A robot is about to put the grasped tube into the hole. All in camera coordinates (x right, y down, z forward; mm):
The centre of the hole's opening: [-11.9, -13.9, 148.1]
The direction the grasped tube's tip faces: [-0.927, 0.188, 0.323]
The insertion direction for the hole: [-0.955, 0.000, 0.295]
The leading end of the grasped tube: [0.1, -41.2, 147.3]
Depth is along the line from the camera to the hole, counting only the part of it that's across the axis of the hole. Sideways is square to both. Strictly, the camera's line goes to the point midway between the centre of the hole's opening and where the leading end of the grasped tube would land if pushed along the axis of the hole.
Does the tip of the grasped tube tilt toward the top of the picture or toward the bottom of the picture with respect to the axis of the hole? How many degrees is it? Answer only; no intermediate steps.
down, 11°
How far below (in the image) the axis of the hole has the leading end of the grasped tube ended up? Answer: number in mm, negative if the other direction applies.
-26.3
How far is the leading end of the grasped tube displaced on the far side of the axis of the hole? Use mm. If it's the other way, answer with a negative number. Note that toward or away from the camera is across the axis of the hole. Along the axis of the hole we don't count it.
8.1
